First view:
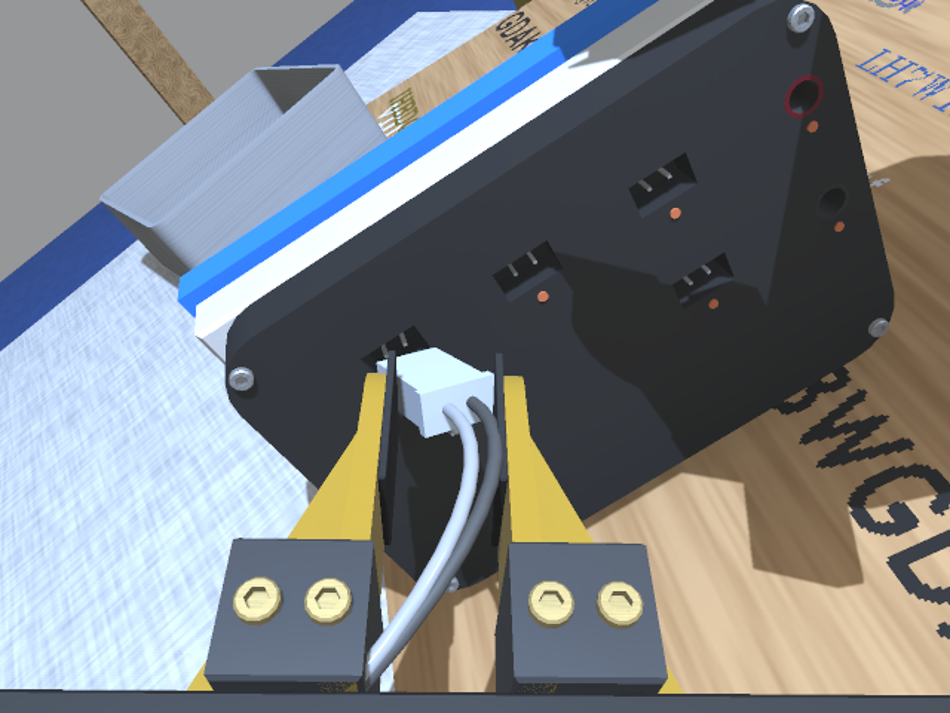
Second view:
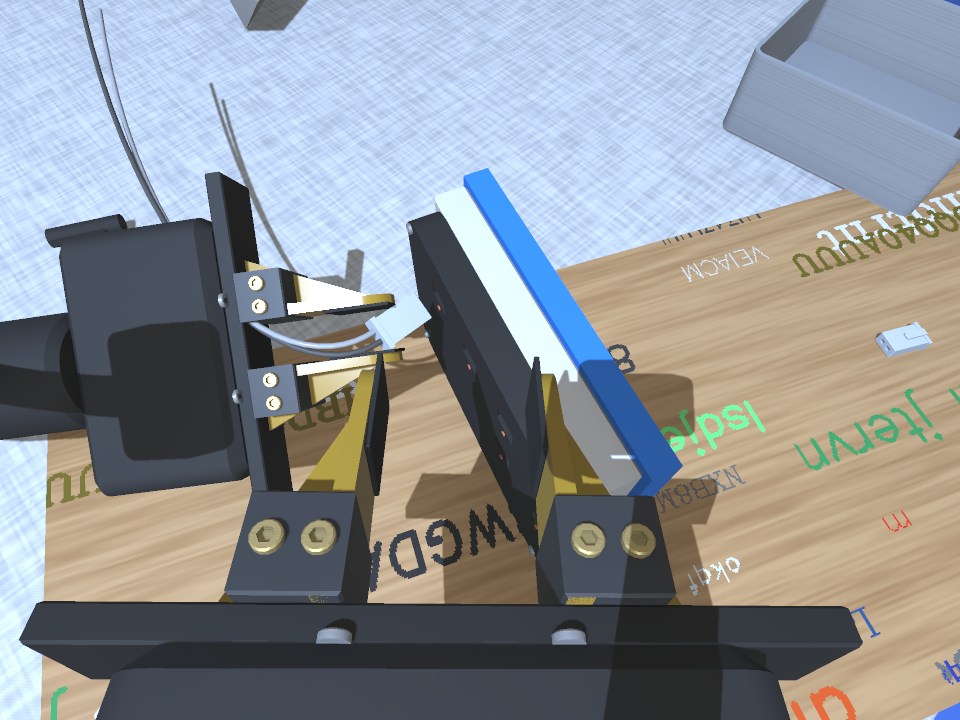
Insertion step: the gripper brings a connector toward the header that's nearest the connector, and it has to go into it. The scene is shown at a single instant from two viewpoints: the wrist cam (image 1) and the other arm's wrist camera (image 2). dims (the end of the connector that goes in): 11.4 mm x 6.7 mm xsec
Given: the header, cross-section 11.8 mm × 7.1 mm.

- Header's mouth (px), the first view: (397, 354)
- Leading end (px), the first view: (407, 372)
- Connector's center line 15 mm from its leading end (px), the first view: (444, 395)
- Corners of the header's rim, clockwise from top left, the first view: (360, 359), (413, 325), (433, 350), (381, 383)
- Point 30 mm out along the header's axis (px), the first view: (430, 457)
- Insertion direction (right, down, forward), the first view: [-0.25, -0.54, 0.80]
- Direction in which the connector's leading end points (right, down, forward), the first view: [-0.47, -0.24, 0.85]
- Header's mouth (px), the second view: (438, 298)
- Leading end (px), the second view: (420, 306)
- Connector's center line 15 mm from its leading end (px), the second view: (389, 327)
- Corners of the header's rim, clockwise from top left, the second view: (431, 281), (443, 304), (445, 315), (433, 292)
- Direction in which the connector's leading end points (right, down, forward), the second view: [0.70, -0.56, 0.44]
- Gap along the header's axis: 8 mm
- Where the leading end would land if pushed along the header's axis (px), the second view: (439, 299)
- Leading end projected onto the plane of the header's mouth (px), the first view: (400, 349)
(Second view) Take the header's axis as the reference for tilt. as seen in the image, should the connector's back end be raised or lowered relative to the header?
it should be raised.
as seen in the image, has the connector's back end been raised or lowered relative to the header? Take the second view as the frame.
it's been lowered.
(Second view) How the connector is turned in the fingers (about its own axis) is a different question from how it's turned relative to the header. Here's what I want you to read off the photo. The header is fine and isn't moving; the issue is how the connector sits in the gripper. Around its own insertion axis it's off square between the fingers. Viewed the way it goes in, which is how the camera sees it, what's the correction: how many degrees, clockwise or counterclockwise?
8 degrees clockwise
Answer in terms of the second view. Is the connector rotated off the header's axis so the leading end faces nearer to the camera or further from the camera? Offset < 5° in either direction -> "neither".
Further
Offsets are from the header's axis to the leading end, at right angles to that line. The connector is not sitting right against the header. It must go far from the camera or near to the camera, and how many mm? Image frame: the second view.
Far from the camera, by 1 mm.
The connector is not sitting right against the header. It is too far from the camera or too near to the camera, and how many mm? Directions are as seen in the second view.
Too near to the camera, by 1 mm.
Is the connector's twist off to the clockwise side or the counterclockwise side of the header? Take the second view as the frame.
clockwise
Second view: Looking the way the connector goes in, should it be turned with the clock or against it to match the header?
Against it
